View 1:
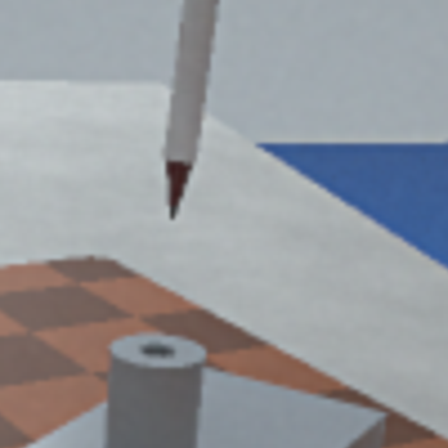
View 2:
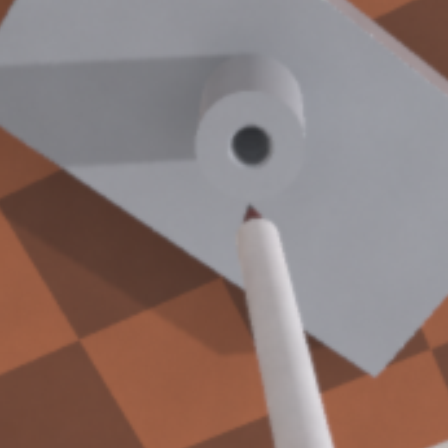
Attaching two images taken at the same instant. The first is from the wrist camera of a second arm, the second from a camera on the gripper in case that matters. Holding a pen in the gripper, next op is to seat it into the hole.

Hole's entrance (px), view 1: (158, 350)
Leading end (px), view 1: (172, 220)
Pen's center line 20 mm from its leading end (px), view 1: (184, 126)
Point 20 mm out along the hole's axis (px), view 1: (165, 265)
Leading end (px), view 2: (249, 206)
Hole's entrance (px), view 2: (250, 147)
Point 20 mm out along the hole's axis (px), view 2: (249, 182)
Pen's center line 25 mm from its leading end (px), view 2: (264, 272)
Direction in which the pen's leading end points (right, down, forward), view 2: [-0.10, -0.62, 0.78]
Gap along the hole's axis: 30.1 mm
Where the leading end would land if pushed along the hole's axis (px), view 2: (251, 150)
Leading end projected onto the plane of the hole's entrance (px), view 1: (161, 350)

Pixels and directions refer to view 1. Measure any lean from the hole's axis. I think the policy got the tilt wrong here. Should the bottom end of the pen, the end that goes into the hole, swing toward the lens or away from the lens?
away

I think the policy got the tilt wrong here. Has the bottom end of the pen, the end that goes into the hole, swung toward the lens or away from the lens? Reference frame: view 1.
toward

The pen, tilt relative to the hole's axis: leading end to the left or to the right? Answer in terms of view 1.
Left

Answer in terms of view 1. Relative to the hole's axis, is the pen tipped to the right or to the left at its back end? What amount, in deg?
2.8° right

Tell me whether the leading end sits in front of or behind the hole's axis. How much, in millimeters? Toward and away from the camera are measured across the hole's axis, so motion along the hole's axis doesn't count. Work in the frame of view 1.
0.3 mm behind

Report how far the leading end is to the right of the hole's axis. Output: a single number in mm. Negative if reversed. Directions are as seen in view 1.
0.7

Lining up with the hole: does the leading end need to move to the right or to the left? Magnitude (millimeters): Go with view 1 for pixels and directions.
0.7 mm left

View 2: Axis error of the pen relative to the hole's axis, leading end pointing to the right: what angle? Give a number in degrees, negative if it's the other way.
-6.2

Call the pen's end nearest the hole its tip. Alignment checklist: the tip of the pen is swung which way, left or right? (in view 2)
left
